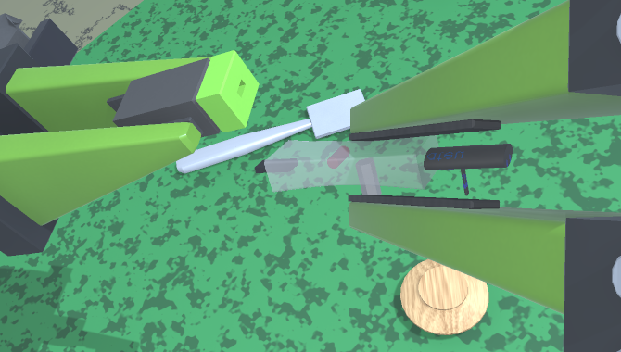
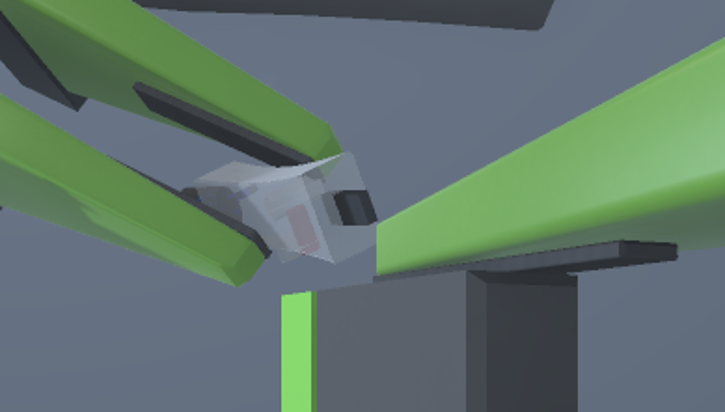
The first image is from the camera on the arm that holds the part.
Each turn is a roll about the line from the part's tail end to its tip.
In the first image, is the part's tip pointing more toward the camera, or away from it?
Away

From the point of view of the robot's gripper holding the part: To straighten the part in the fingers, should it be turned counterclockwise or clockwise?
Clockwise
